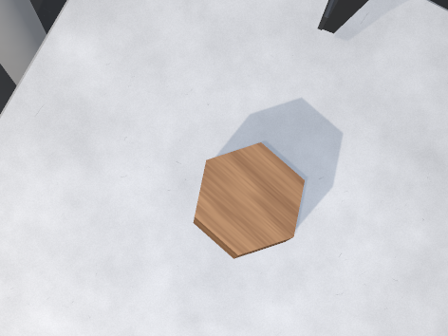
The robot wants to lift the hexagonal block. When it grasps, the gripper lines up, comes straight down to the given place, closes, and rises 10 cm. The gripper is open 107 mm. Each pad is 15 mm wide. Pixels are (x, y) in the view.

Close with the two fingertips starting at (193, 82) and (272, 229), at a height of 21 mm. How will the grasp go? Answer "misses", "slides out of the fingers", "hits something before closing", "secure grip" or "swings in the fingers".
hits something before closing
